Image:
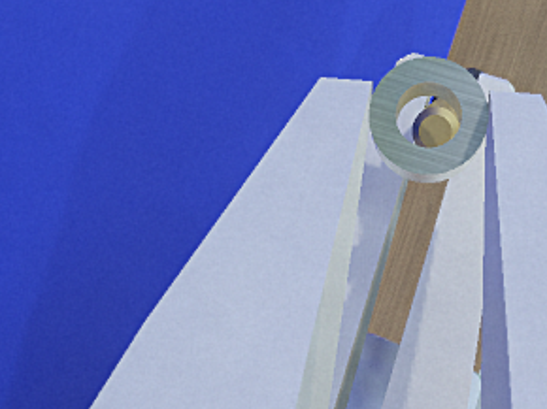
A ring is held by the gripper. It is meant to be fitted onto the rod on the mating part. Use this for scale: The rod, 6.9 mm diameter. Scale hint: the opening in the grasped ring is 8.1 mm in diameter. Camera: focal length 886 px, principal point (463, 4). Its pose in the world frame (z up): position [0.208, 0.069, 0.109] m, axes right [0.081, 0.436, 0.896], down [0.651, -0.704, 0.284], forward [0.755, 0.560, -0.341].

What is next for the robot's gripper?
Swing the ring's rear end 6° left and 17° toward the bottom of the picture, pivoting on its leading end. Move the ring 0.0019 m toward the bottom of the picture. Then push it straight on.
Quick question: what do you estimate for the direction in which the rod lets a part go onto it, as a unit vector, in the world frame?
[0.78, 0.56, -0.28]
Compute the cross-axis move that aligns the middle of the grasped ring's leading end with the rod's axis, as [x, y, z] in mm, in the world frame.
[1.2, -1.4, 0.5]
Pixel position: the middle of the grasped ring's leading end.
(427, 126)
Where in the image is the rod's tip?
(435, 131)
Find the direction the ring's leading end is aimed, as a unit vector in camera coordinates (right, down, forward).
[-0.05, 0.32, 0.95]
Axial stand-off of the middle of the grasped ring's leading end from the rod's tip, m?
Hard to tell from nearly end-on: roughly 0.0060 to 0.0190 m. A look from the side would settle it.
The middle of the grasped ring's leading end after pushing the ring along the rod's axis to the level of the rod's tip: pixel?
(435, 117)
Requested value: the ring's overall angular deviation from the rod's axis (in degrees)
18
